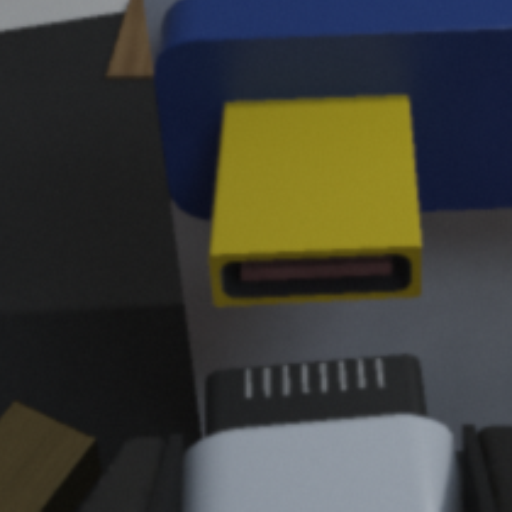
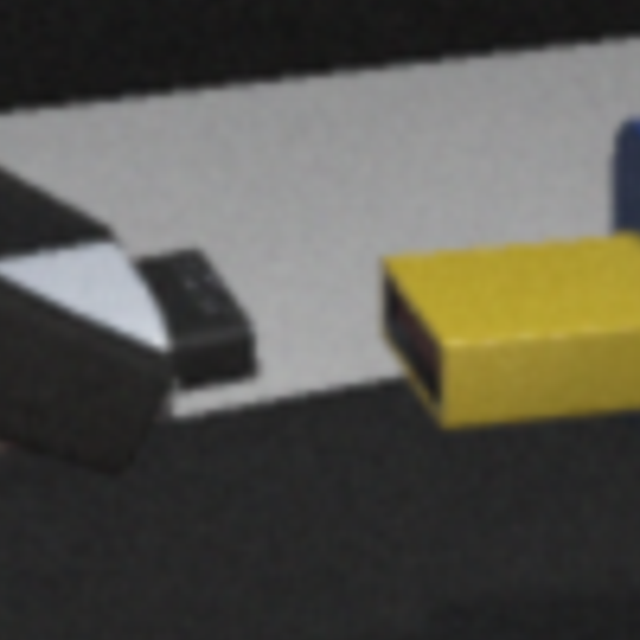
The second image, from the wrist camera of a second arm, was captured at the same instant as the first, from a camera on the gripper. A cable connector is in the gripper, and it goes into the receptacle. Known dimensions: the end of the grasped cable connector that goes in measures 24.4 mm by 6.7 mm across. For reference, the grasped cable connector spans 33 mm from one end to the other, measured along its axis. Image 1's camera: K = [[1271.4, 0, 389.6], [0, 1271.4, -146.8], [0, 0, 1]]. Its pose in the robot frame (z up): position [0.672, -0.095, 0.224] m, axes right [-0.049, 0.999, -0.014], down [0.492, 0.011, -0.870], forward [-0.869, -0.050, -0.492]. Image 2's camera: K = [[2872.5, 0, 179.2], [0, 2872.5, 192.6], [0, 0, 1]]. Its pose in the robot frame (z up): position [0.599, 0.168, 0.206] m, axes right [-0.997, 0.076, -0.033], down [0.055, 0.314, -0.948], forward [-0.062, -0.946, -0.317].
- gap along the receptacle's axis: 19.5 mm
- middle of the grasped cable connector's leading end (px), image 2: [228, 311]
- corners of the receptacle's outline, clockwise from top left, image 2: [383, 269], [440, 350], [440, 414], [383, 329]
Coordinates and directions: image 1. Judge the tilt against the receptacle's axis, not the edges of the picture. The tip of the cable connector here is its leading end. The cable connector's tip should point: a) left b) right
b
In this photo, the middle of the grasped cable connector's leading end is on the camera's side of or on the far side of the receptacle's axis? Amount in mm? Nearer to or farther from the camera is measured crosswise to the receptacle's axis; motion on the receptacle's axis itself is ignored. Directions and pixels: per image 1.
camera's side, 5.1 mm
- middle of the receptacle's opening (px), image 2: [410, 339]
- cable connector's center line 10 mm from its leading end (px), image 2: [134, 328]
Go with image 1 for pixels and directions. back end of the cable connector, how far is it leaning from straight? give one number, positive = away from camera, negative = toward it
+4°
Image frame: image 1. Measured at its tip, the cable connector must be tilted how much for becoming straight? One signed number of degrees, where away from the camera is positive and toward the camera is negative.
+4°
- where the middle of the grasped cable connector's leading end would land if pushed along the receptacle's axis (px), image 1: [315, 248]
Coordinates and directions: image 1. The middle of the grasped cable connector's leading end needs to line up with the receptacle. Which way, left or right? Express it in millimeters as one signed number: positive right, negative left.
0.2
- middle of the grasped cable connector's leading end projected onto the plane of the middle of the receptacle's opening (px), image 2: [410, 294]
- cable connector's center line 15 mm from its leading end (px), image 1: [321, 506]
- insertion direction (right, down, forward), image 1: [-0.04, -0.49, 0.87]
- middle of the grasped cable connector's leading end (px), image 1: [313, 378]
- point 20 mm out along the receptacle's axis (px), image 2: [224, 356]
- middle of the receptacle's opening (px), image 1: [316, 276]
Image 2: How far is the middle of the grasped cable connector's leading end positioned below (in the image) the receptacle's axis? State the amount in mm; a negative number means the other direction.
-4.7
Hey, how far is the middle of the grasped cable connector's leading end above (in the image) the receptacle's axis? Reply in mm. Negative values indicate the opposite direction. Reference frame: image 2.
4.7
